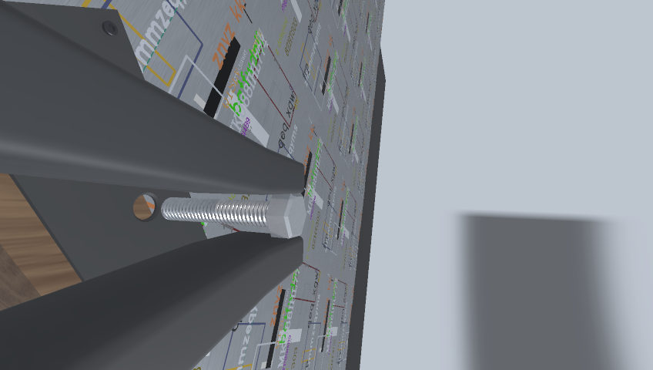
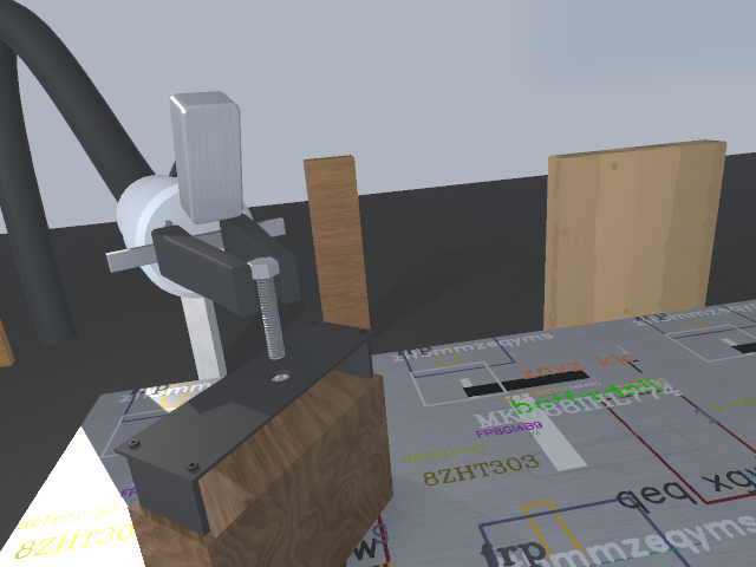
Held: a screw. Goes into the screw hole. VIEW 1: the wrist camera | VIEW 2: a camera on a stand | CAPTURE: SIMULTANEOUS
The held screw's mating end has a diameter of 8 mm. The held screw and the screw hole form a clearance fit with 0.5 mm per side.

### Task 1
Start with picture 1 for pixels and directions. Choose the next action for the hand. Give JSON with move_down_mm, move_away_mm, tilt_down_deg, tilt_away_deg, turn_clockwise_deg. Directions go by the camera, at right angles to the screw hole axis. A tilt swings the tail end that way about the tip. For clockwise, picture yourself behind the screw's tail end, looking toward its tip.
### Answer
{"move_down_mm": 0.0, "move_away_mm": -0.1, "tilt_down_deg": 0, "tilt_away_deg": 0, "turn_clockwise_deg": 0}
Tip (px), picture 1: [170, 208]
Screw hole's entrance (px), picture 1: [147, 207]
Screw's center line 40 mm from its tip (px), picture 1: [272, 214]
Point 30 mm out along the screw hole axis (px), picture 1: [215, 211]
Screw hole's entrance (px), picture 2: [280, 375]
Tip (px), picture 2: [277, 356]
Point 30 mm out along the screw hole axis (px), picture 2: [271, 319]
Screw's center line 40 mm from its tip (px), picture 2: [264, 278]
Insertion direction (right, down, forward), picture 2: [0.08, 0.94, 0.34]
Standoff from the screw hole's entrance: 10.9 mm
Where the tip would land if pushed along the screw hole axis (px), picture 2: [280, 375]
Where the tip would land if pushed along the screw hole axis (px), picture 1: [147, 207]
